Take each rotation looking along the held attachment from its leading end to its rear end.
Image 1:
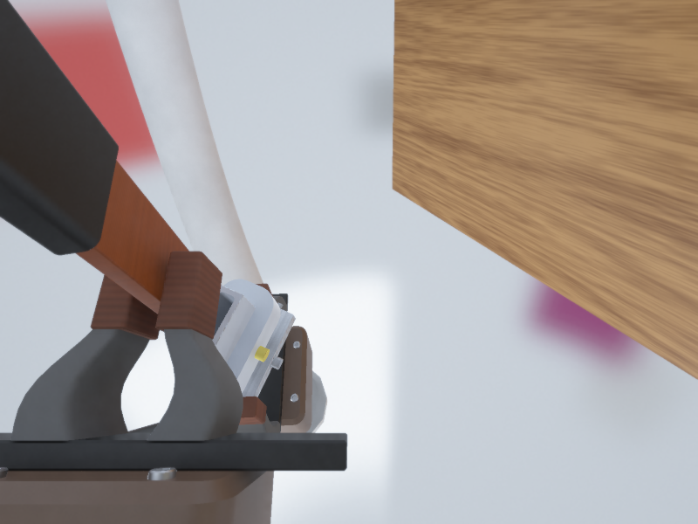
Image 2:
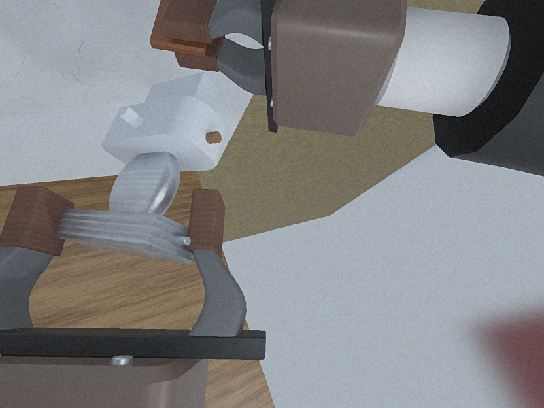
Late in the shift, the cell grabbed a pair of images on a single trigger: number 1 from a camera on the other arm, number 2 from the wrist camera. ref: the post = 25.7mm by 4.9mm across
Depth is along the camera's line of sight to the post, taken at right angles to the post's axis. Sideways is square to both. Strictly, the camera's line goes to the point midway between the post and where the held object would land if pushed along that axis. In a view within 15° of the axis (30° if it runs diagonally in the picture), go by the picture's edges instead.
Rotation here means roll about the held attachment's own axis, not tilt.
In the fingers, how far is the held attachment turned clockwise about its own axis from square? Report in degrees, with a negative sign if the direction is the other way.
25
